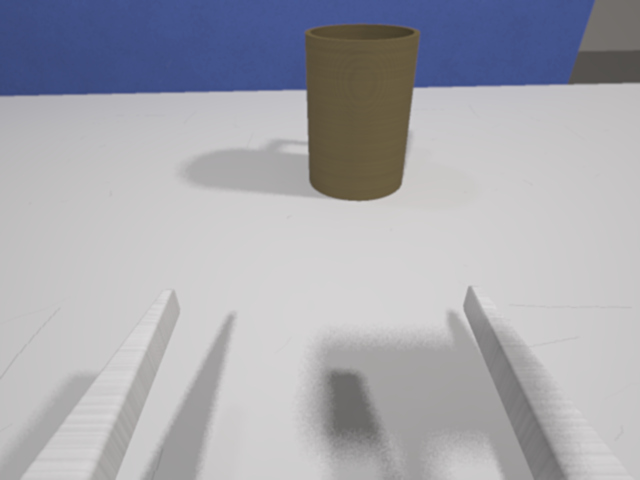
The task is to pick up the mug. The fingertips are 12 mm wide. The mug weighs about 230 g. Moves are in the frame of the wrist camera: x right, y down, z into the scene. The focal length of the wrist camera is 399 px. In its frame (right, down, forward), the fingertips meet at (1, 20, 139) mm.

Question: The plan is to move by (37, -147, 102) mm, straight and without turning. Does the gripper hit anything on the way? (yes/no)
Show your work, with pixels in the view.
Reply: Path of the gripper's tip: (321, 297) to (381, 29)
Height above the table: 46 mm to 106 mm
Nothing is in the way.
Answer: no

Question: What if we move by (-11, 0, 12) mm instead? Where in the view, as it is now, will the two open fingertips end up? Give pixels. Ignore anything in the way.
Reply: (161, 294) and (425, 291)

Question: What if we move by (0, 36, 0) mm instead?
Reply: (177, 402) and (465, 399)

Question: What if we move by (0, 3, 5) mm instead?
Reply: (183, 306) and (460, 302)

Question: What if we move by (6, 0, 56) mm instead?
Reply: (230, 282) and (435, 280)

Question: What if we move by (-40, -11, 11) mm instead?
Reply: (81, 264) and (348, 261)

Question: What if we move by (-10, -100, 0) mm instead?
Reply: (147, 10) and (435, 6)
